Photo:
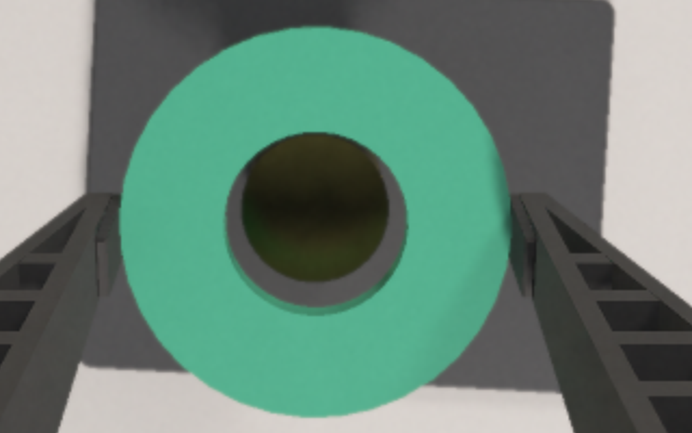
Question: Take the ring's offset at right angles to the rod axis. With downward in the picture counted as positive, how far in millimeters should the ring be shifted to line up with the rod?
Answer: +1.4 mm
